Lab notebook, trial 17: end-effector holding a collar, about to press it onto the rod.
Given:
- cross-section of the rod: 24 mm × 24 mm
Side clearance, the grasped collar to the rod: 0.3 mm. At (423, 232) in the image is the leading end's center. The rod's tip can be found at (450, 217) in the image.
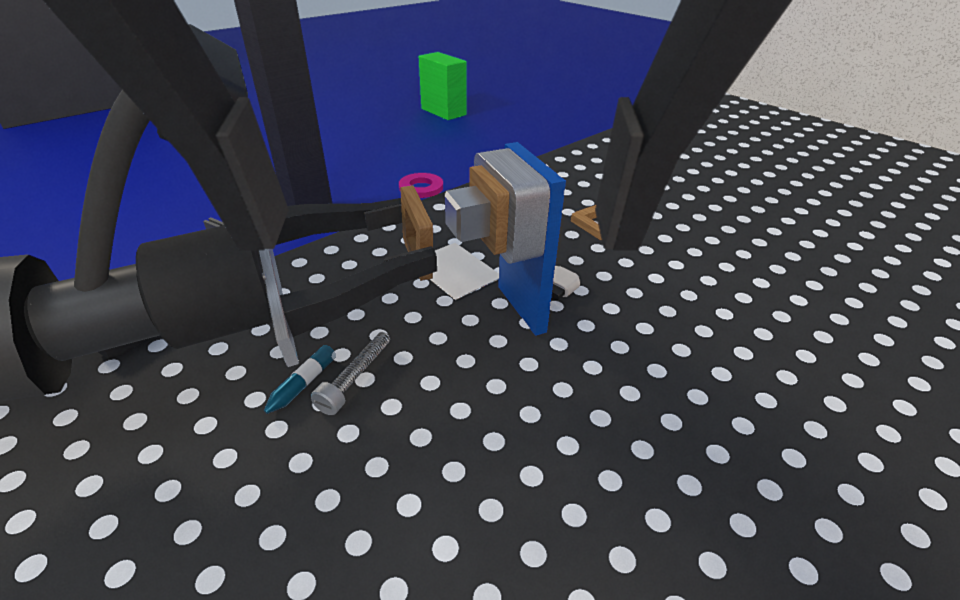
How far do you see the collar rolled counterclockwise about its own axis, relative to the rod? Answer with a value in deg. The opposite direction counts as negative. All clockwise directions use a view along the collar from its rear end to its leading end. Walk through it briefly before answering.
Across its leading end, its midline runs from (422, 203) to (423, 258)
Matched to the rod, that would run from (421, 201) to (424, 260)
So it's rolled about 8° clockwise
Answer: -8
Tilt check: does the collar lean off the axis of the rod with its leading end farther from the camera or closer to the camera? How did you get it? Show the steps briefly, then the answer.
If it were straight, the collar would be seen about 76° from end-on
It's seen about 78° from end-on
Its rear end leans 78 - 76 = 2° farther from the camera, so its leading end points closer to the camera
Answer: Closer
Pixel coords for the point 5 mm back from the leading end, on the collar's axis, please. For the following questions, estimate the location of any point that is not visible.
(415, 233)
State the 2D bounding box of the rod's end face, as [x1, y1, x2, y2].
[444, 195, 456, 238]
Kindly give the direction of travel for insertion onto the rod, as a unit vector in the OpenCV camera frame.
[0.92, -0.24, 0.32]
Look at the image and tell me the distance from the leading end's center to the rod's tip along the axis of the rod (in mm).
18.5 mm
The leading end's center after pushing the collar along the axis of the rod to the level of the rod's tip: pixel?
(450, 226)
